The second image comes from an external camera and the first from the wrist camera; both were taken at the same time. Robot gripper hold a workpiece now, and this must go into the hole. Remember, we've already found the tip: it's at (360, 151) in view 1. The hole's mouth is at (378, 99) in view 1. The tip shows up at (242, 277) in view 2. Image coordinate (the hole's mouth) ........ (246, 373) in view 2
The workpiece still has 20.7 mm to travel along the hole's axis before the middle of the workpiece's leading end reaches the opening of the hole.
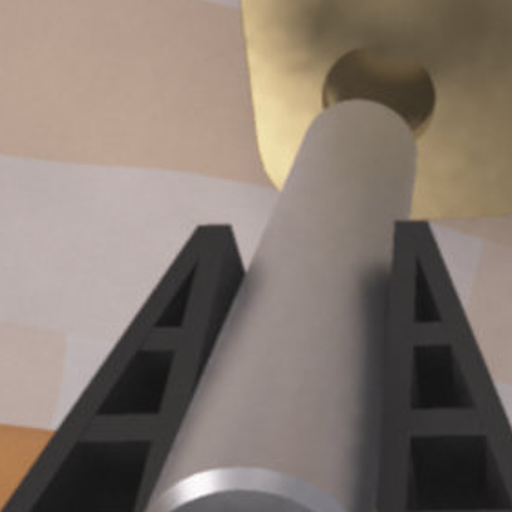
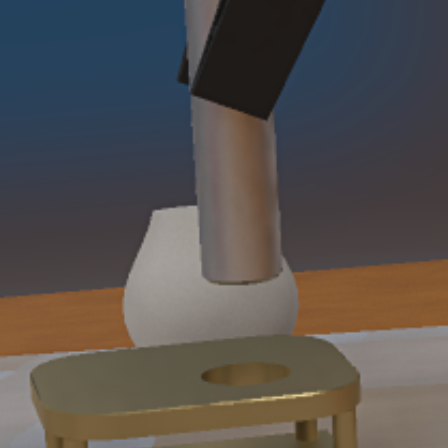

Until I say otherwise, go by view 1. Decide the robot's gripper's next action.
It's lined up and straight, so slide it straight in.

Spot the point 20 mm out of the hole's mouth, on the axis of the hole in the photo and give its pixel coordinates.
(366, 147)

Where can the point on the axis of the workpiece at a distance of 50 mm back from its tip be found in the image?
(304, 361)

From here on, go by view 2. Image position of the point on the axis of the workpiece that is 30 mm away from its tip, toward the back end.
(233, 133)

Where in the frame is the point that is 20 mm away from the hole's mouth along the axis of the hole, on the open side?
(240, 280)

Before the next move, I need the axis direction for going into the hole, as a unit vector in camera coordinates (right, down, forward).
[0.07, 0.96, 0.26]

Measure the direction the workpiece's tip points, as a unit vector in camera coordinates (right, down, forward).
[0.07, 0.96, 0.26]

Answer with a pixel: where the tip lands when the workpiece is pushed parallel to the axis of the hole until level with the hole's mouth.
(248, 374)

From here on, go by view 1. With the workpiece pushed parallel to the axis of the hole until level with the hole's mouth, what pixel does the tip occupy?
(373, 101)
